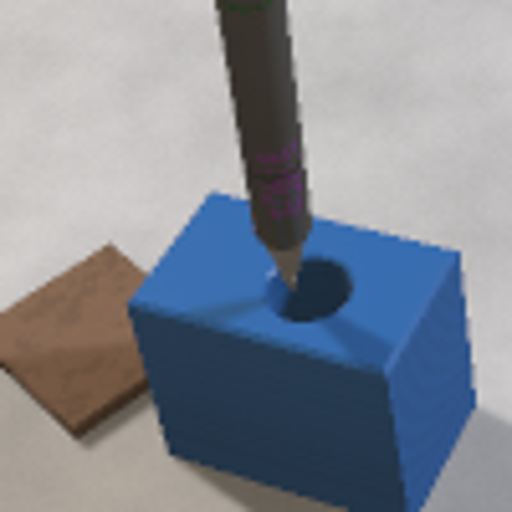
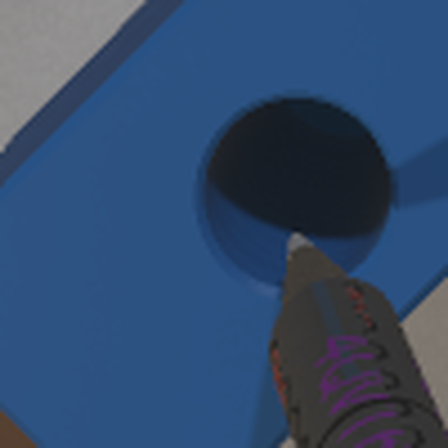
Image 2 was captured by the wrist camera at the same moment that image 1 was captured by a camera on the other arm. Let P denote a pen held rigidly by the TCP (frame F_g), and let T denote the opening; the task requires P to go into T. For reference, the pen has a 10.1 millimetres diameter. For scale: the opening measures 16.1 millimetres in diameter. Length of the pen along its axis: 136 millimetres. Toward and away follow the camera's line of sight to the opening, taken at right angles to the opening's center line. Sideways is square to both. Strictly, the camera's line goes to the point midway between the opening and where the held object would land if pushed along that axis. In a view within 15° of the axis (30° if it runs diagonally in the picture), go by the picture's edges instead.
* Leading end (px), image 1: (291,287)
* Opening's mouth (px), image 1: (308,287)
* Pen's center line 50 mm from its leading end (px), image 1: (269,130)
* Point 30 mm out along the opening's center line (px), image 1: (285,164)
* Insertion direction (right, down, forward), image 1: [0.10, 0.77, 0.63]
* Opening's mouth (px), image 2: (296,196)
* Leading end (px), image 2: (296,238)
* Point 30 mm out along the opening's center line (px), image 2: (242,337)
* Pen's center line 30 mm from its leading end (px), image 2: (352,390)
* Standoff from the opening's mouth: 1.5 mm
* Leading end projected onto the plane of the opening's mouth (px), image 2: (298,232)
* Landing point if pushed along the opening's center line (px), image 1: (292,293)
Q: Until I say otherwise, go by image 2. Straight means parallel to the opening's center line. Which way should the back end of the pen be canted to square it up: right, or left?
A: It should be canted left.
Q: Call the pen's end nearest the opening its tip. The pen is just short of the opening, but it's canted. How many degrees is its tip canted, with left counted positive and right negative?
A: +15°
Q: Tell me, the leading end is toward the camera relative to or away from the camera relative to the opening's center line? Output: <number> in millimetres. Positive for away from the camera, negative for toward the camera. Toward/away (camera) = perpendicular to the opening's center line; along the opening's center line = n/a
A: +2.8
